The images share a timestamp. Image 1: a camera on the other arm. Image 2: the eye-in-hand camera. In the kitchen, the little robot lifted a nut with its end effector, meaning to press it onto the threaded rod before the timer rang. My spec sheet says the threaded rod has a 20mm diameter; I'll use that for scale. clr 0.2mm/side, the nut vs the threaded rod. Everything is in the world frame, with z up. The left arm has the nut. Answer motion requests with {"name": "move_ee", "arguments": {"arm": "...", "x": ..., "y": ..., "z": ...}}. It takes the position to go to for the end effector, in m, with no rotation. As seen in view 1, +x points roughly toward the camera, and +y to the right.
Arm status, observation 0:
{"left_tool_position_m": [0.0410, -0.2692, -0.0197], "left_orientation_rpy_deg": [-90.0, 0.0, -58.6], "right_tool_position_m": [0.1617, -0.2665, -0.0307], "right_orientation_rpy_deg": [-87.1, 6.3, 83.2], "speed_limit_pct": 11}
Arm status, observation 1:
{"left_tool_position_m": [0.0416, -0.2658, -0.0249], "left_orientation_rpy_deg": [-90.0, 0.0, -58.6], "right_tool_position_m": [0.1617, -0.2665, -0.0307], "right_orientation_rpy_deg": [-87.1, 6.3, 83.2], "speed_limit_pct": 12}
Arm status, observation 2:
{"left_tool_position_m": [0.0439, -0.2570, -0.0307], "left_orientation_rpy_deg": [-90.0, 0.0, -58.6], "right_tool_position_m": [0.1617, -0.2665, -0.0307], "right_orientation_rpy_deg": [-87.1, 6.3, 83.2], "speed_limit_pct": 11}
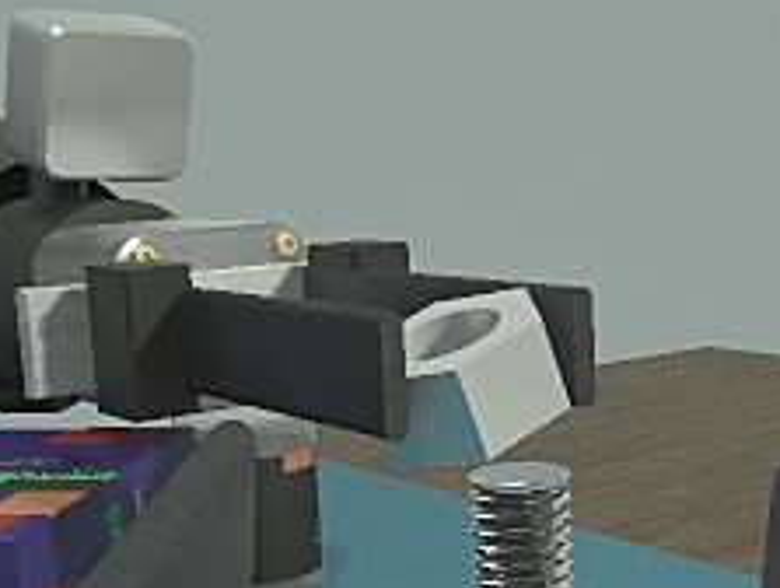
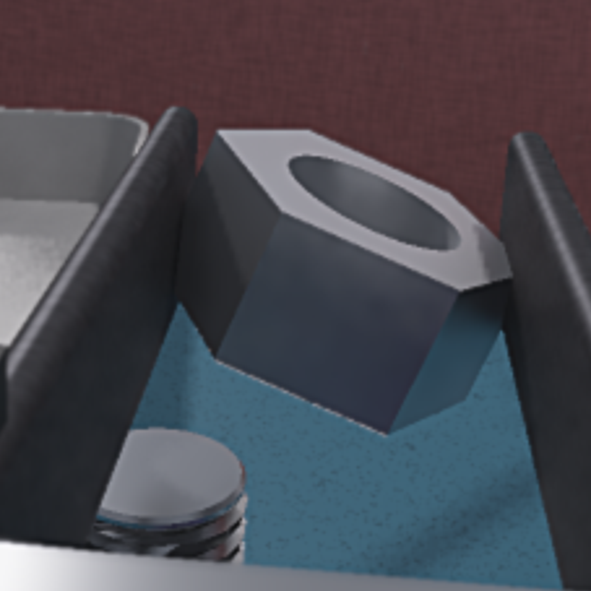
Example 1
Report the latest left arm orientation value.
[-90.0, 0.0, -58.6]

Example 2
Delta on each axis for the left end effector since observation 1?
[0.0023, 0.0088, -0.0058]

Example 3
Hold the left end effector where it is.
{"name": "move_ee", "arguments": {"arm": "left", "x": 0.0439, "y": -0.2570, "z": -0.0307}}
